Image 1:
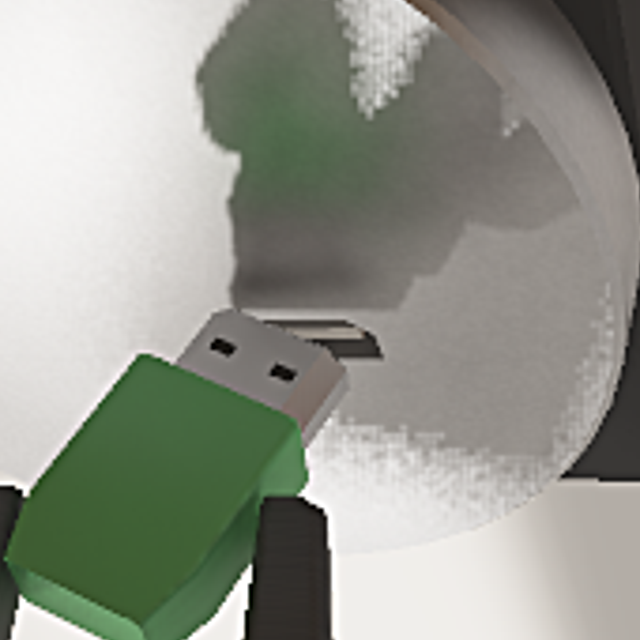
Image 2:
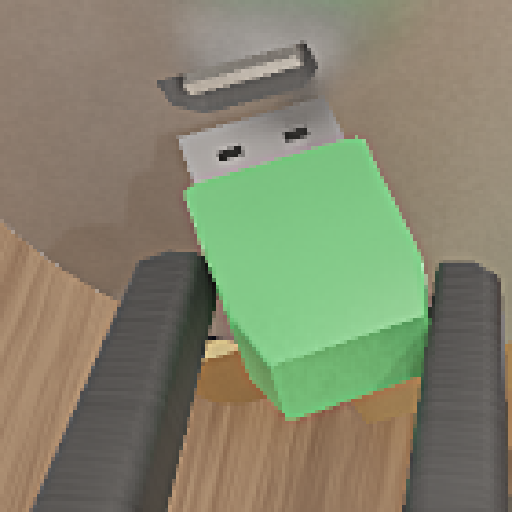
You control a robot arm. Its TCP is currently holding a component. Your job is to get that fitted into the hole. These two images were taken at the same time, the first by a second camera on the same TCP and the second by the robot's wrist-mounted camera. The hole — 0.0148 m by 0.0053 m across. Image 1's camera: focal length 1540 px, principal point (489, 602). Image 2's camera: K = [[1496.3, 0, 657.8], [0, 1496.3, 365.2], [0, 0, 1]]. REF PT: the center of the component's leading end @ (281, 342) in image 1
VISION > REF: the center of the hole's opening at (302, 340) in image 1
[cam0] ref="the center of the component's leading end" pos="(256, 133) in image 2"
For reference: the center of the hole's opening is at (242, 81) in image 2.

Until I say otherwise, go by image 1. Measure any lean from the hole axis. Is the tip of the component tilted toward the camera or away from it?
toward
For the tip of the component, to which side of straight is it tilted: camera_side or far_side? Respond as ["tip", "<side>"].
["tip", "camera_side"]
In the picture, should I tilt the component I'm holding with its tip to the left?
Yes
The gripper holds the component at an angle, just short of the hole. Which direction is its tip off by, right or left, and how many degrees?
Right, 15 degrees
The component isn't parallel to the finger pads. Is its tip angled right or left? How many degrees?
26 degrees right
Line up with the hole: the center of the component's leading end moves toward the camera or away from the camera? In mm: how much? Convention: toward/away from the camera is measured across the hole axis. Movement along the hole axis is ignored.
3.0 mm away
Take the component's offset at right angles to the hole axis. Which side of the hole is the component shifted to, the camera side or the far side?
The camera side, 3.0 mm.
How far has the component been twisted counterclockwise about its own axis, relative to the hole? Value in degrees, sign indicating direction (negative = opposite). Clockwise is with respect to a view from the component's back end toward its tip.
-13
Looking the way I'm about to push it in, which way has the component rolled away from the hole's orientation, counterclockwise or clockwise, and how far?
Clockwise, 13°.
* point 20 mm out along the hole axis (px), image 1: (243, 511)
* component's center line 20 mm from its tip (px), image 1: (157, 508)
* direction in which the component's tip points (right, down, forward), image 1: [0.47, -0.77, 0.43]
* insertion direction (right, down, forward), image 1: [0.19, -0.83, 0.52]
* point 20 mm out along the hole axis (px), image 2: (237, 242)
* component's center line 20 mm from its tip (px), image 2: (317, 275)
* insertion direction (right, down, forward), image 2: [-0.14, -0.81, 0.58]
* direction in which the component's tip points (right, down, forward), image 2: [-0.42, -0.71, 0.57]
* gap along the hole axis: 3.5 mm
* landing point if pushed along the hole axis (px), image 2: (256, 107)
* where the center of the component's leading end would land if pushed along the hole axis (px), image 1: (291, 313)
